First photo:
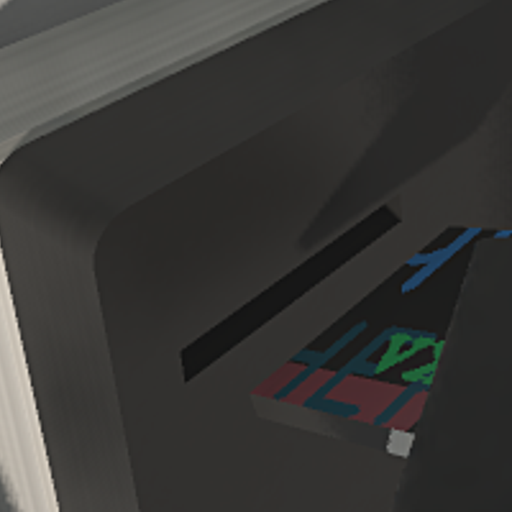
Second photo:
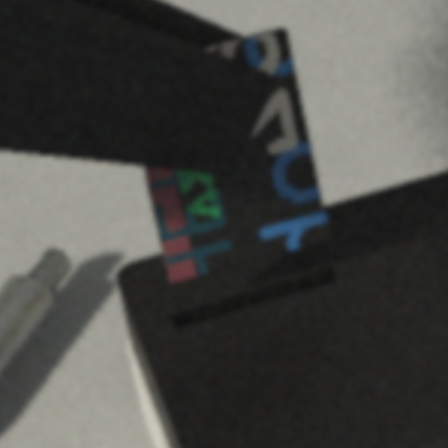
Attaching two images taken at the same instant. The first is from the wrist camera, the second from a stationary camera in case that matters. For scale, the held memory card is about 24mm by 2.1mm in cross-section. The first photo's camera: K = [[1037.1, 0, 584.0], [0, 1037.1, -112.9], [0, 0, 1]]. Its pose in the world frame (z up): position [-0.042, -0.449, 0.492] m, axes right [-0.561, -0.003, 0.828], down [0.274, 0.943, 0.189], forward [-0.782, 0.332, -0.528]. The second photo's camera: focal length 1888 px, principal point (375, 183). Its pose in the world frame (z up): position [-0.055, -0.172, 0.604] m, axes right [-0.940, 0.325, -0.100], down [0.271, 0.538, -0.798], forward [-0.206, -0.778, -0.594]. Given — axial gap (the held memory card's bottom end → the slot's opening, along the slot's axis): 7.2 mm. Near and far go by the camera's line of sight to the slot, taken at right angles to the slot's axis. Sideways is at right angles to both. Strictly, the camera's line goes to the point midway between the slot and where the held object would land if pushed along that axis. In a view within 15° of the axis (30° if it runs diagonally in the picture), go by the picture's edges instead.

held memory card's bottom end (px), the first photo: (362, 311)
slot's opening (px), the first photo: (303, 278)
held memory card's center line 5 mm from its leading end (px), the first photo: (402, 317)
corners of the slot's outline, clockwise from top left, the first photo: (179, 351), (400, 192), (402, 220), (185, 383)
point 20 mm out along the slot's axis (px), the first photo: (474, 375)
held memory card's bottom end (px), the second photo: (250, 259)
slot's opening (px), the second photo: (255, 297)
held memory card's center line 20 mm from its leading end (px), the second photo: (221, 129)
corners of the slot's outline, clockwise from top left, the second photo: (170, 315), (333, 267), (340, 280), (175, 329)
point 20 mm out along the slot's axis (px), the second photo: (236, 189)
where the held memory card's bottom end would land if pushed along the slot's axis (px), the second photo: (257, 297)
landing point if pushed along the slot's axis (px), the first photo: (305, 278)

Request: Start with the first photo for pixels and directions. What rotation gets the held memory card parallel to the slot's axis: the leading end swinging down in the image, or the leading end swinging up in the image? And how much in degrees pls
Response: 12° up

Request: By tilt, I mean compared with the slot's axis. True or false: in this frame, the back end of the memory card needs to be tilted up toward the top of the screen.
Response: False

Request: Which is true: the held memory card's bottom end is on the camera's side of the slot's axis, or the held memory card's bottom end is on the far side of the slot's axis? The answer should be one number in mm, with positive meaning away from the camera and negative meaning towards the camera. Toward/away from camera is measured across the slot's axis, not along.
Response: 0.2

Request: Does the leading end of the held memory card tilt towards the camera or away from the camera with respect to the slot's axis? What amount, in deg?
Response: 15° away

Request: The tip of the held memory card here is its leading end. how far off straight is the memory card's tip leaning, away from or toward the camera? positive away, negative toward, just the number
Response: +15°
